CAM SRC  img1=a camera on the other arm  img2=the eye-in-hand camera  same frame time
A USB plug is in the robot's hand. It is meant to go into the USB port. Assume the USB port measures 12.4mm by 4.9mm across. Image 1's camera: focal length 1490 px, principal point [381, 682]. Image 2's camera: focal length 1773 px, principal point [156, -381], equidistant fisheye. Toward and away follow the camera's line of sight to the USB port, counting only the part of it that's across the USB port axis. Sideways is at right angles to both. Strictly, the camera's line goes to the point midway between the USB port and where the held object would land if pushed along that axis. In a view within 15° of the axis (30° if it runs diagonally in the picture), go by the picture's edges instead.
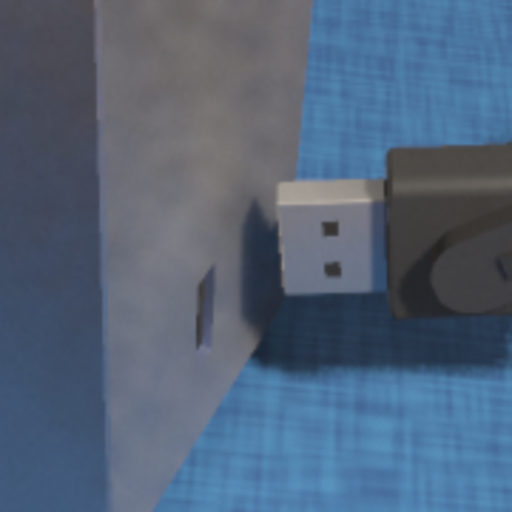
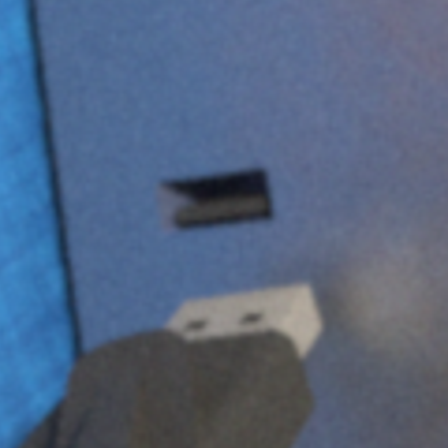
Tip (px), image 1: [280, 239]

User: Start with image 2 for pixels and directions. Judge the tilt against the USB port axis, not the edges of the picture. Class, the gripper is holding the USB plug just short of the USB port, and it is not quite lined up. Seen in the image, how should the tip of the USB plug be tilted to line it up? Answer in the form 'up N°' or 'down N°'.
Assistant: down 21°
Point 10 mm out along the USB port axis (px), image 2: [150, 212]

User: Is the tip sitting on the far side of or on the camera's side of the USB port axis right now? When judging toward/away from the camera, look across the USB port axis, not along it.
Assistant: Camera's side
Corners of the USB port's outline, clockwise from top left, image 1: [215, 260], [211, 350], [194, 375], [198, 285]

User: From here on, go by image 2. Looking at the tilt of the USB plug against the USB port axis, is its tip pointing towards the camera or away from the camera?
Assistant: Away
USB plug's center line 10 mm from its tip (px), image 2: [214, 369]

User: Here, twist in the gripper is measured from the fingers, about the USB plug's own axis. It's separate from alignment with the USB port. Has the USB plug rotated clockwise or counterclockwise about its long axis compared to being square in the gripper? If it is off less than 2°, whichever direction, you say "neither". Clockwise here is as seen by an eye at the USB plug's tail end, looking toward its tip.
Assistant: neither
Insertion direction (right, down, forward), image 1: [-0.94, -0.32, 0.10]
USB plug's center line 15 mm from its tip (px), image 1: [414, 235]
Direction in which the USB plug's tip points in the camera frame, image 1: [-1.00, 0.03, 0.00]
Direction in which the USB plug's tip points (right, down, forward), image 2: [0.37, -0.12, 0.92]
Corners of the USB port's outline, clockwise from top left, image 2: [155, 182], [266, 166], [274, 220], [162, 233]
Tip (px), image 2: [253, 314]
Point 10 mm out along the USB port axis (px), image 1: [288, 345]
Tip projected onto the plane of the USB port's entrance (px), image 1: [242, 227]
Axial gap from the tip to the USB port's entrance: 4.7 mm
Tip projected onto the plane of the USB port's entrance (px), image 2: [280, 306]
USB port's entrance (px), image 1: [204, 319]
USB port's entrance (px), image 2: [213, 201]

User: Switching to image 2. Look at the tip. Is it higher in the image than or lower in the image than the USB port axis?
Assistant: Lower

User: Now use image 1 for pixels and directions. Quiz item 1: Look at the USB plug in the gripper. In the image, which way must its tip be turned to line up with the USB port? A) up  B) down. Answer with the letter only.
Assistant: A

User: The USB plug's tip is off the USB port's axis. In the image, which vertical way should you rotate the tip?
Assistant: Up
